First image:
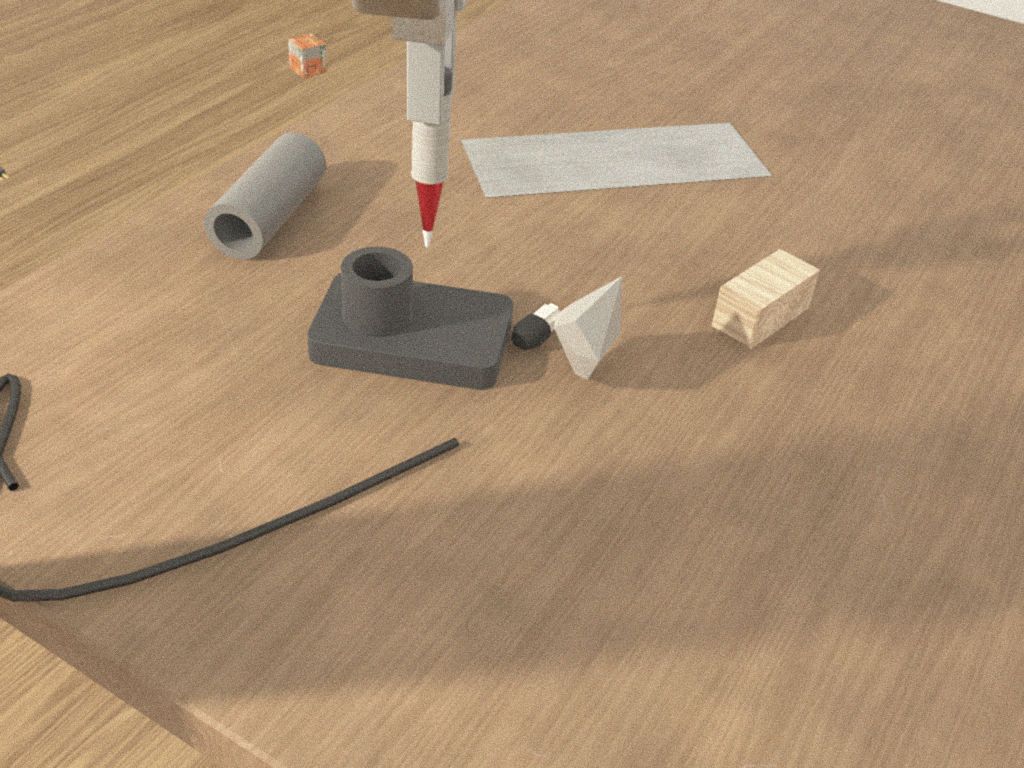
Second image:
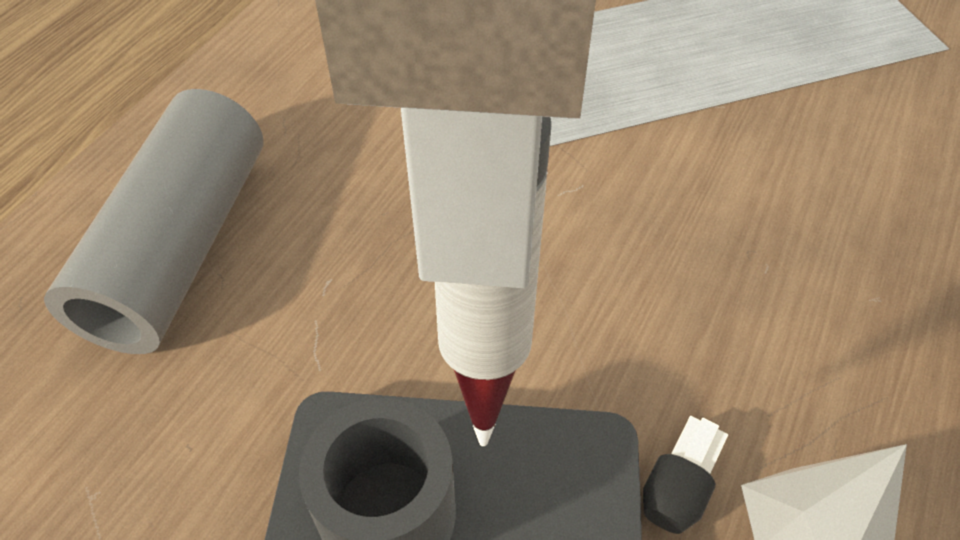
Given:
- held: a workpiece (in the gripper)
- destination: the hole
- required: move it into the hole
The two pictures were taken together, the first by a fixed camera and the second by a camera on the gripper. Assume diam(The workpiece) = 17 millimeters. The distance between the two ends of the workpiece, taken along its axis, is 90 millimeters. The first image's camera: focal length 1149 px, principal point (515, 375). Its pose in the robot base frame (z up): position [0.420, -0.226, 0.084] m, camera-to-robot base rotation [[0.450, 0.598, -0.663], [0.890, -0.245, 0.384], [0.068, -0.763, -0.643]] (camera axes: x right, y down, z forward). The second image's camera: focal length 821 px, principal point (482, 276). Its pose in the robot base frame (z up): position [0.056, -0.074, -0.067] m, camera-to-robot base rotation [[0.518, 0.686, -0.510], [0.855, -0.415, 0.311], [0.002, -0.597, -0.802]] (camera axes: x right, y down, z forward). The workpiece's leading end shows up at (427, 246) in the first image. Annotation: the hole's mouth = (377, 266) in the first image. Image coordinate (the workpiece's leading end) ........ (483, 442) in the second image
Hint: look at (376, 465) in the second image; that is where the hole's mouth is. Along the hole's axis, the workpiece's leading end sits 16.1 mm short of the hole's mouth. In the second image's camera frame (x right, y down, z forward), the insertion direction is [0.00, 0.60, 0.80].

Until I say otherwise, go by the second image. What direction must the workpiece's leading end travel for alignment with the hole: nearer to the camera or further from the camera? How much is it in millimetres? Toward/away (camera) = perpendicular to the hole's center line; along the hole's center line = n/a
Further, 5.5 mm
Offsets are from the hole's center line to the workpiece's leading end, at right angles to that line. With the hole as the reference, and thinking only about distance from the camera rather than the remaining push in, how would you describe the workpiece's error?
Closer to the camera than the target
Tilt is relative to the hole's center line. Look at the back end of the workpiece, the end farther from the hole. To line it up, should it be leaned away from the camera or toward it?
Toward it
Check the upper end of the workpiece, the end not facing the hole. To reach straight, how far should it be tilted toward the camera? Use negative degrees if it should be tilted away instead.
3°
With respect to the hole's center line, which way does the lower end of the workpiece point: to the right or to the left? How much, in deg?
Left, 1°
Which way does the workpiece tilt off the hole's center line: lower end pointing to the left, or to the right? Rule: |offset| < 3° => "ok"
ok
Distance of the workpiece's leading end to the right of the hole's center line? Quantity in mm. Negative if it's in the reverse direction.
24.6
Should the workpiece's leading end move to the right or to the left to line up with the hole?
Left
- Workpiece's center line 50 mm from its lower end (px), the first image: (430, 153)
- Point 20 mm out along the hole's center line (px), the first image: (376, 232)
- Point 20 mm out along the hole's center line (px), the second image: (366, 427)
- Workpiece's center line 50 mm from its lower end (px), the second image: (485, 301)
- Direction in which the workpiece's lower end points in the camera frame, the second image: [-0.01, 0.64, 0.77]
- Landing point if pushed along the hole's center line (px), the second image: (483, 472)
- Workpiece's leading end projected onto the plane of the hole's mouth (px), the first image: (426, 273)
